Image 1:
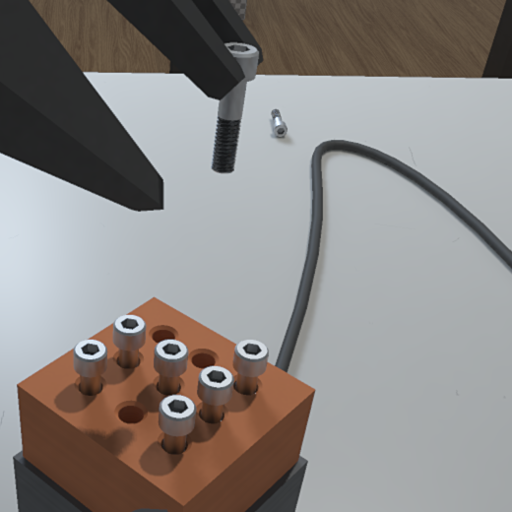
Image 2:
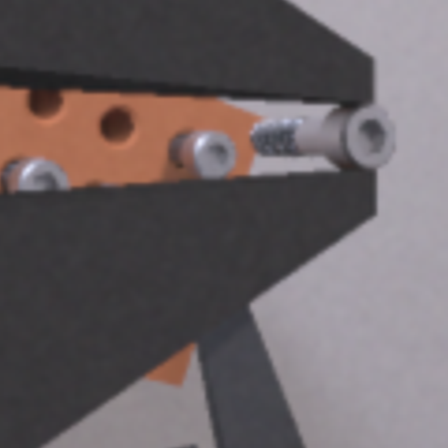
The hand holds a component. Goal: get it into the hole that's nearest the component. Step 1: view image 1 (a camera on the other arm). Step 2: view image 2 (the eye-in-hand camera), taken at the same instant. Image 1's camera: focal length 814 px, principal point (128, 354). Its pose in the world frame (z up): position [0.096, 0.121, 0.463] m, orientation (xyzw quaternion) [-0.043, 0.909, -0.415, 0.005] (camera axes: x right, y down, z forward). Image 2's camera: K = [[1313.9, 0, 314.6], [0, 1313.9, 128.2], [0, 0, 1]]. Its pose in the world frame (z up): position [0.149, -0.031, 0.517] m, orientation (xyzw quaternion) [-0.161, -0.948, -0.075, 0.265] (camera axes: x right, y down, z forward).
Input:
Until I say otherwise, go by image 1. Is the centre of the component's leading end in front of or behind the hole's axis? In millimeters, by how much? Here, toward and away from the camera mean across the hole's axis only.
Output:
Behind, 1.3 mm
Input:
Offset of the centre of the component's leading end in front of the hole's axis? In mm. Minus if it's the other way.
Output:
-1.3
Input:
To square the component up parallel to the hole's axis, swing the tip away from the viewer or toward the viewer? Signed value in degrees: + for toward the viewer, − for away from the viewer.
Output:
-4
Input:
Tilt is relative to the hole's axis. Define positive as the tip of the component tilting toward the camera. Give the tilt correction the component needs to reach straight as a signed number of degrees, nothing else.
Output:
-4
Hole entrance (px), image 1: (203, 358)
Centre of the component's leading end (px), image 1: (222, 169)
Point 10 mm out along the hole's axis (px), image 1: (208, 318)
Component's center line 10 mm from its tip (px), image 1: (230, 109)
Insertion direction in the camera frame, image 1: [-0.03, 0.76, 0.65]
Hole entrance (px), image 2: (119, 127)
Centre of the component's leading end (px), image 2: (266, 138)
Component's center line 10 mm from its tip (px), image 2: (317, 137)
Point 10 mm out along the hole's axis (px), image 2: (151, 131)
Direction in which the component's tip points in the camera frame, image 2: [-0.53, 0.01, 0.85]
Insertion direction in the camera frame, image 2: [-0.53, -0.06, 0.85]
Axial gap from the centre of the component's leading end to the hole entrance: 40.0 mm
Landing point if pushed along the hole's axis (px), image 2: (113, 118)
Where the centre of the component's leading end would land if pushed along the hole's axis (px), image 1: (201, 353)
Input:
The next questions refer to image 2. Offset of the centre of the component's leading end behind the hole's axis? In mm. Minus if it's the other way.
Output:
-1.0
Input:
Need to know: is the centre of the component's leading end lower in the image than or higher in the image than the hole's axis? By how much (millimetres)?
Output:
Higher, 1.0 mm
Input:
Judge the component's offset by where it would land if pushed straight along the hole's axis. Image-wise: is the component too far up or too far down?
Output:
Too far up
